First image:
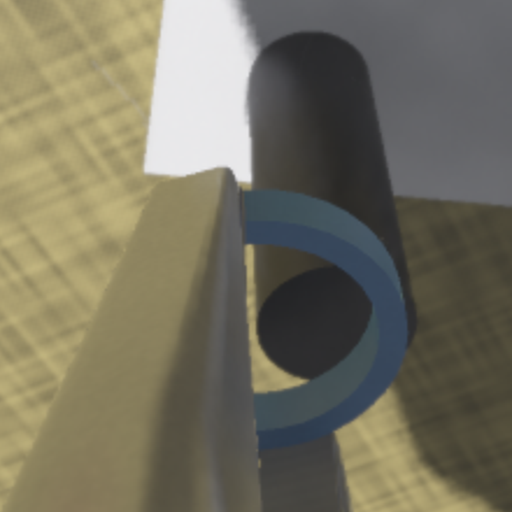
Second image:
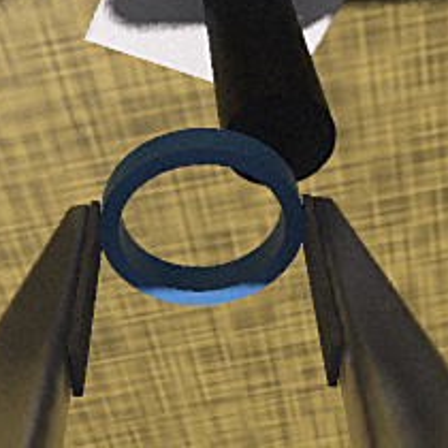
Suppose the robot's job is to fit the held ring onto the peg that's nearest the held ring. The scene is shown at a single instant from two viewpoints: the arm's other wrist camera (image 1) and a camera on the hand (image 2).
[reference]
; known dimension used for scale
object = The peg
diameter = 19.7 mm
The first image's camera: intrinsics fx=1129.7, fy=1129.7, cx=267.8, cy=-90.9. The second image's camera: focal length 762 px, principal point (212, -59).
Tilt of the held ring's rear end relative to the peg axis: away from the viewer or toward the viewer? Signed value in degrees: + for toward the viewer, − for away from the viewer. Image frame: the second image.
+1.0
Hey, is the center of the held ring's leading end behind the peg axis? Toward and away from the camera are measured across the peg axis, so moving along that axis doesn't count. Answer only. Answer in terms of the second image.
yes
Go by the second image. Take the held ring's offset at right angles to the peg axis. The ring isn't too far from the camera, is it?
Yes, it is.
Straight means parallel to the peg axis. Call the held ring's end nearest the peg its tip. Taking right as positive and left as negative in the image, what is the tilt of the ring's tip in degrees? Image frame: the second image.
1.9°
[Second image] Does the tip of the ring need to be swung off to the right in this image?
No.
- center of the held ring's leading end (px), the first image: (254, 305)
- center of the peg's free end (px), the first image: (336, 326)
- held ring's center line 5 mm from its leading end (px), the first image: (256, 339)
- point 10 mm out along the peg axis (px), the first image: (344, 394)
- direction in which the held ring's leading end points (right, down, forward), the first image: [-0.04, -0.41, 0.91]
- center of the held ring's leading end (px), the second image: (201, 207)
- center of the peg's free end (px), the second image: (279, 141)
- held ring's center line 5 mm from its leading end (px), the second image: (202, 229)
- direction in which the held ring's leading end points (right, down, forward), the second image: [-0.04, -0.40, 0.91]
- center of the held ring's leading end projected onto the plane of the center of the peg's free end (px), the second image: (198, 175)
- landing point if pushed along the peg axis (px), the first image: (253, 256)
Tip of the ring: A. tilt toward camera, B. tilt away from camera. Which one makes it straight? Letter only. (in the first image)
A
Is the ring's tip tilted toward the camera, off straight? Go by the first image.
No.
